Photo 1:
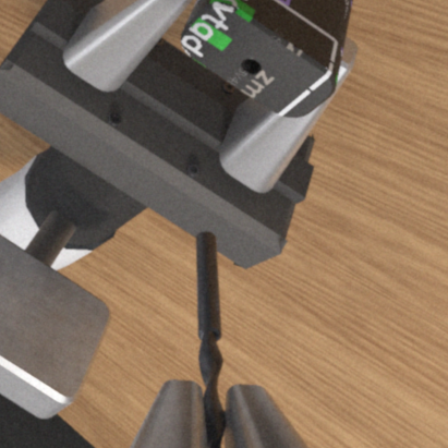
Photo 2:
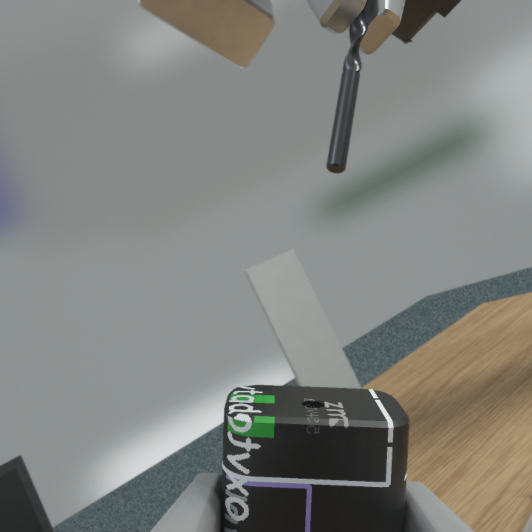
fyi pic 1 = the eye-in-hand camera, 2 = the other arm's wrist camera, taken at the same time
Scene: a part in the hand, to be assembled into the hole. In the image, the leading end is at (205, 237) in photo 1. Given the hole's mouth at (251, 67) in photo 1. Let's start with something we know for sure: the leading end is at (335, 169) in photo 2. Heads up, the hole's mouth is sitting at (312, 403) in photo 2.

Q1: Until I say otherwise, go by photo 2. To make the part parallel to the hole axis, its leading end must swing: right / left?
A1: Right

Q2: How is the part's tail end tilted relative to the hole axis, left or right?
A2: Right

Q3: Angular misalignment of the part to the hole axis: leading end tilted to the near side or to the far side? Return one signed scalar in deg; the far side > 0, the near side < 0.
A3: -18
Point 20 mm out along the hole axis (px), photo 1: (234, 116)
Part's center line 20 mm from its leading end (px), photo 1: (209, 312)
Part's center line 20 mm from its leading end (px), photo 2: (347, 94)
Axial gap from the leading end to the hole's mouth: 56 mm
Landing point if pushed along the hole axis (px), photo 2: (325, 405)
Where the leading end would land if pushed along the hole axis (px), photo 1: (257, 74)
